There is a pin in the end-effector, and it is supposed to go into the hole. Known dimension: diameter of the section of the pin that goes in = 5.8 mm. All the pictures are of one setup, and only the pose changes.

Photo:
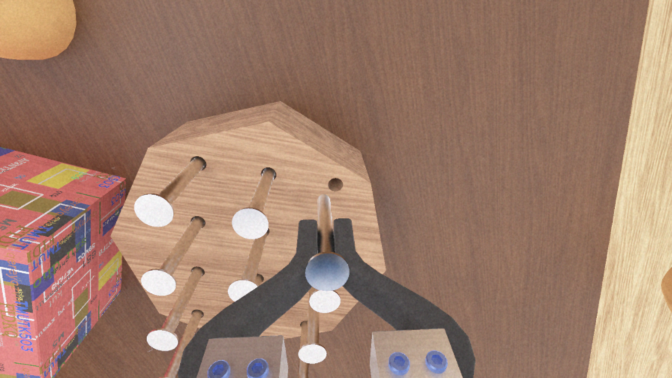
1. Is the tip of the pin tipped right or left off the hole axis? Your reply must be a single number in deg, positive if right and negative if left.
-1
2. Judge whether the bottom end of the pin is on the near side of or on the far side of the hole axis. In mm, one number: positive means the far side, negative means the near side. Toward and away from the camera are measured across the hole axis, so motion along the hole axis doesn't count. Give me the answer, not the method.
3.3
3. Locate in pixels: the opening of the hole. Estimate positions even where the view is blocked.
(335, 184)
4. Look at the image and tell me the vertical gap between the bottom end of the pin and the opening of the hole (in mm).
2.9 mm

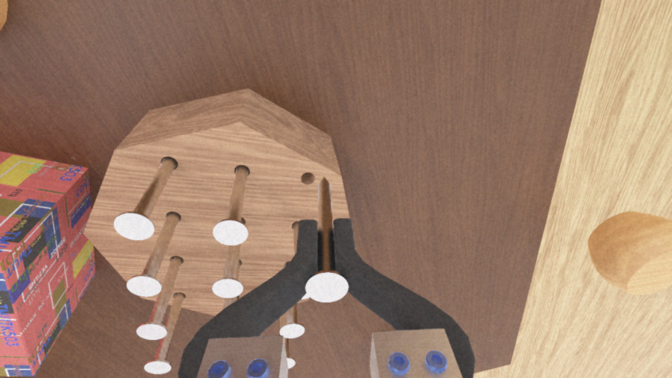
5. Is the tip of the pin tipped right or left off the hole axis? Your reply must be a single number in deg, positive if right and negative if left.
5
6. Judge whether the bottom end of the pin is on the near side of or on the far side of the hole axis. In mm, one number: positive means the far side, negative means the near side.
-6.3
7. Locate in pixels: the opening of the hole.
(307, 178)
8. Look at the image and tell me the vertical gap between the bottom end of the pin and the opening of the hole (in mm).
10.8 mm

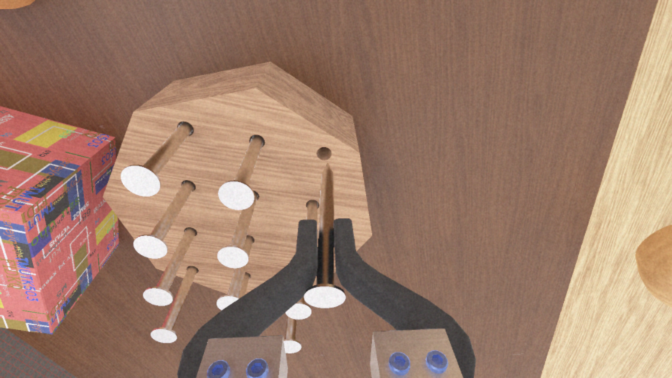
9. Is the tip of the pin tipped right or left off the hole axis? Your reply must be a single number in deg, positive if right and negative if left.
1
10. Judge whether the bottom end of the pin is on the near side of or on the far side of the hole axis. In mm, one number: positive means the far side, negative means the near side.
-0.7
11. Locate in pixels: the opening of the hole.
(324, 153)
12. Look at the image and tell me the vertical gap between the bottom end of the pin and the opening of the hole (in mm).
11.0 mm

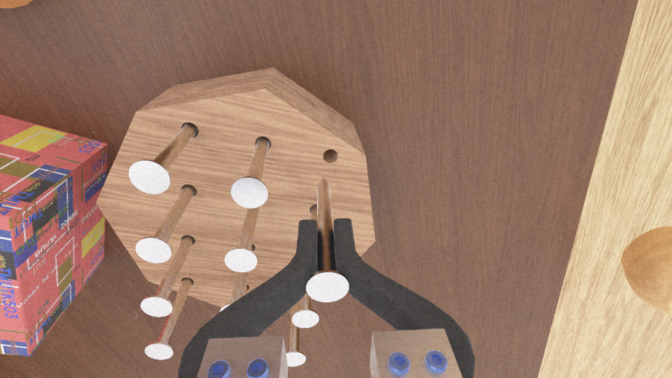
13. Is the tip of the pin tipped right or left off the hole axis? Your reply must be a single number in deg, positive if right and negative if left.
2
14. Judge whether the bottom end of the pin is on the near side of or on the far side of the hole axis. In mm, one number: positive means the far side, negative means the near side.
6.4
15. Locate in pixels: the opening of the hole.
(330, 156)
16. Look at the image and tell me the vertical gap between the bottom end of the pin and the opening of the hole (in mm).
9.1 mm

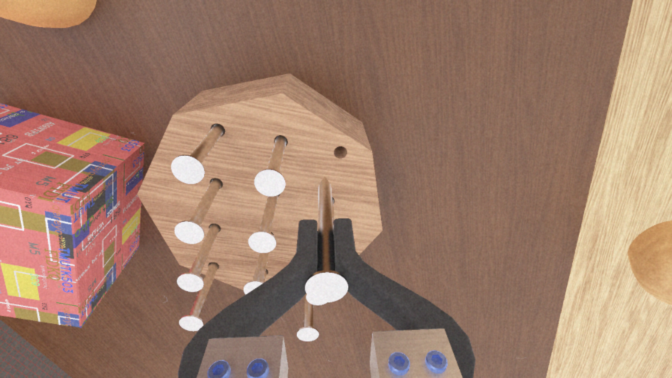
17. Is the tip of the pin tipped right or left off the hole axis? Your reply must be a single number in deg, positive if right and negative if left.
0
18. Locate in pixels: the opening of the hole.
(340, 152)
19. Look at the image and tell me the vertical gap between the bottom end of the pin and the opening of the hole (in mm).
27.1 mm

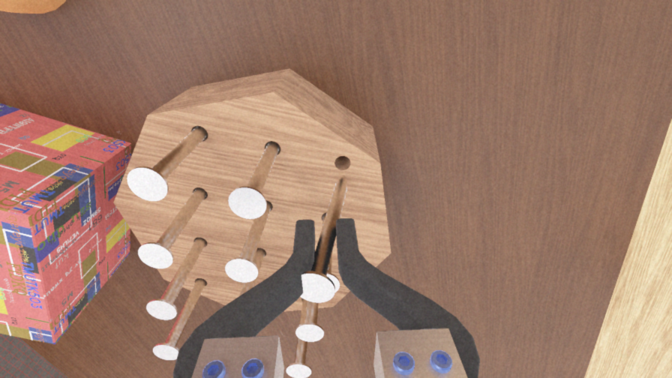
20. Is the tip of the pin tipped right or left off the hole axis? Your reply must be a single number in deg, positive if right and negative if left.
8
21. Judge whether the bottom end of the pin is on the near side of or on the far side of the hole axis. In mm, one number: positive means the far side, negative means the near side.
6.7
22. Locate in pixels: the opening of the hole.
(342, 163)
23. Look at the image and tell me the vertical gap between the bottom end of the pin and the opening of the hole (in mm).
0.2 mm
